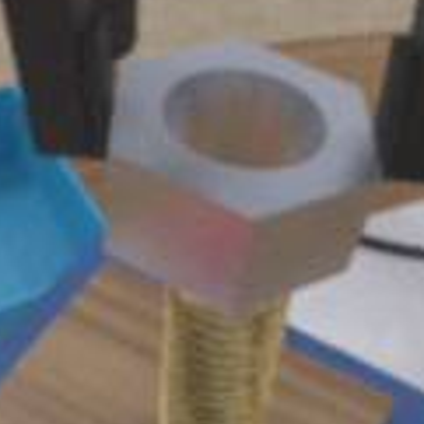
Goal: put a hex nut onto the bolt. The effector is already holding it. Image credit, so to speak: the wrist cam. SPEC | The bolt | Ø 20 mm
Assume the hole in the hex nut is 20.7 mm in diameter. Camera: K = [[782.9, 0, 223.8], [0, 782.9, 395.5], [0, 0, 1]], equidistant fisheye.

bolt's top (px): (231, 262)
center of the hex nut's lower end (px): (226, 212)
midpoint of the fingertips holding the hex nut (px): (240, 153)
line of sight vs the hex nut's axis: 47 degrees
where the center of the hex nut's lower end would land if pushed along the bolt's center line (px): (219, 265)
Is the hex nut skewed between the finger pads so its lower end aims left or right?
left
